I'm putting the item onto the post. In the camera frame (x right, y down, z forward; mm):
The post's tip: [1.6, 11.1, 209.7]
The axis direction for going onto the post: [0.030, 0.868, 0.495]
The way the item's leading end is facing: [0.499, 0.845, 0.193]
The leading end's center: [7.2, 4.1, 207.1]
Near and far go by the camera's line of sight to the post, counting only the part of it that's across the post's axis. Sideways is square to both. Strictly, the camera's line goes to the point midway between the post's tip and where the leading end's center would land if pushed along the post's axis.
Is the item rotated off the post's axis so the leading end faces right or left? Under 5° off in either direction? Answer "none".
Right
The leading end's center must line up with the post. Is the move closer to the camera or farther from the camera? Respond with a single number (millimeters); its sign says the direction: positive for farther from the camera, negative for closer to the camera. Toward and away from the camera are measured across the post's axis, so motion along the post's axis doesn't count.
-1.2
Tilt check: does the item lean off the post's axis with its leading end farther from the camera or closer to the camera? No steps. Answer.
Closer
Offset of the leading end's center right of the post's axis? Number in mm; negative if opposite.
+5.8
